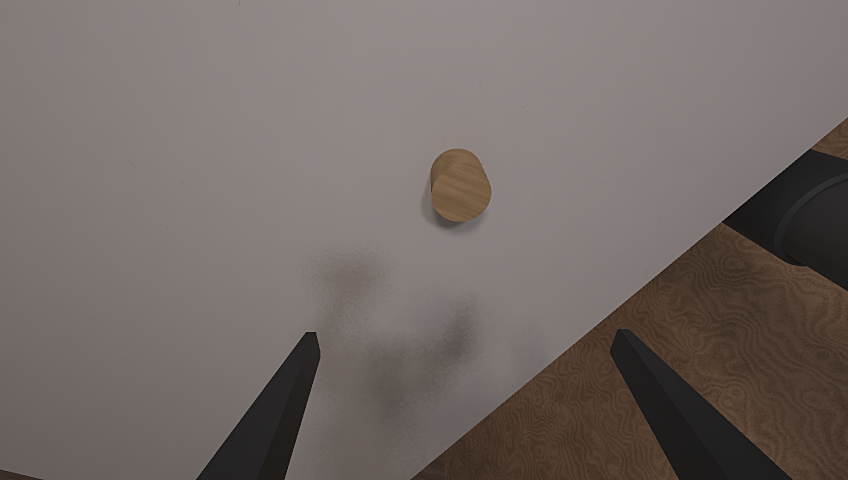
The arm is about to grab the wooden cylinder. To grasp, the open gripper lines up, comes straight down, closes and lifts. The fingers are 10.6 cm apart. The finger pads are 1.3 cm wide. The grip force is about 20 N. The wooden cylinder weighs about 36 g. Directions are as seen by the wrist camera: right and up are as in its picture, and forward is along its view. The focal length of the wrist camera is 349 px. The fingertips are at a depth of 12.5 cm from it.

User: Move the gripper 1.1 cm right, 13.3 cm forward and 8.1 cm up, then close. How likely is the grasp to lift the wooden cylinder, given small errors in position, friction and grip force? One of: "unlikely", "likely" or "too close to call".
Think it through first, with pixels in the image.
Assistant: Open fingertips: (387, 180) and (531, 178)
Their height above the table: 2.7 cm
Way in: clear.
The fingers overlap it by 1.6 cm from their tips.
Width at the pads: 4.2 cm
Once gripped, the pads press on it head-on.
Weight: about 36 g
Center of mass: (458, 183), 0.6 cm horizontally from the middle of where it's gripped
The pads can hold that.
Answer: likely
